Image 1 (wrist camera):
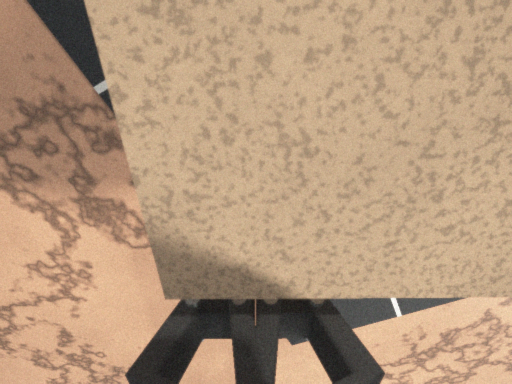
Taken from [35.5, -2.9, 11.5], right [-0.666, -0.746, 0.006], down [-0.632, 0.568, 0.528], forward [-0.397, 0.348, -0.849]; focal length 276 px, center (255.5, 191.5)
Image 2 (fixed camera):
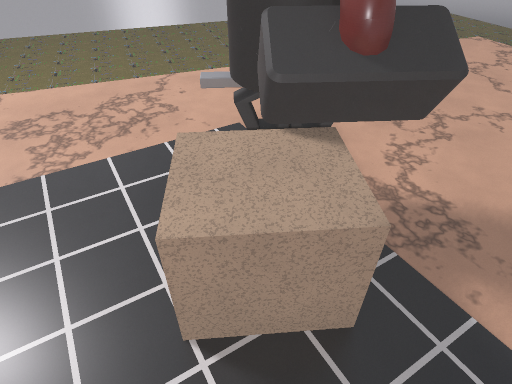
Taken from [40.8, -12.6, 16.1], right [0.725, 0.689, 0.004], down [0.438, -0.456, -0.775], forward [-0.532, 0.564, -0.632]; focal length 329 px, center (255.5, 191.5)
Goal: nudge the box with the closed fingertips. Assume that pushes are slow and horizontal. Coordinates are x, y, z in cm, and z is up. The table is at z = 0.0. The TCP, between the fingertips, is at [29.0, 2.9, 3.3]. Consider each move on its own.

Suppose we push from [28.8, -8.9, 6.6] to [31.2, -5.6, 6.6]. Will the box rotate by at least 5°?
No

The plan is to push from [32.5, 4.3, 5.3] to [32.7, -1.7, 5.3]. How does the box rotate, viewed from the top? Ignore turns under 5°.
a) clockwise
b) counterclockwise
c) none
c

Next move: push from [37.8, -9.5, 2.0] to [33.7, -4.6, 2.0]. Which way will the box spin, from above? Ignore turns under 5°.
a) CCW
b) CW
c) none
c

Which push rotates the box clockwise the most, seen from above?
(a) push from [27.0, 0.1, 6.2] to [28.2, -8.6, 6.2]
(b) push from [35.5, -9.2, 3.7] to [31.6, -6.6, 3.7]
(b)
